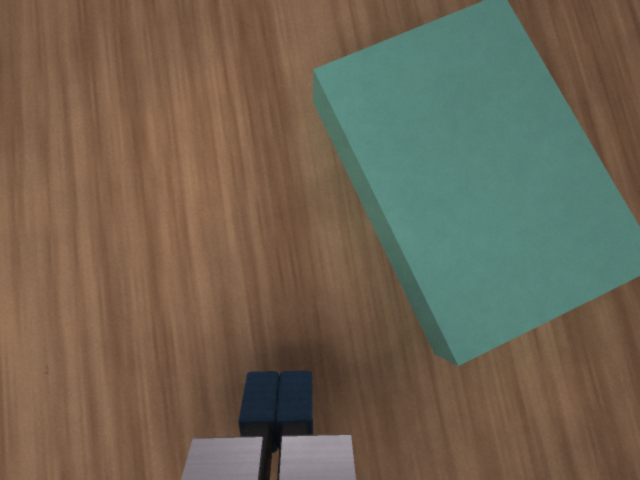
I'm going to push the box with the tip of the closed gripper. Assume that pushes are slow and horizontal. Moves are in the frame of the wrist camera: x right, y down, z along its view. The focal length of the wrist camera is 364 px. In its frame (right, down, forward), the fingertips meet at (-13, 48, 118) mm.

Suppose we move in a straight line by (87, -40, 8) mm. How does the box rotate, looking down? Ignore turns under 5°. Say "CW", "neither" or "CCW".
CCW

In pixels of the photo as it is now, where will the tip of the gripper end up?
(534, 262)

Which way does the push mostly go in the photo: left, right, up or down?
right
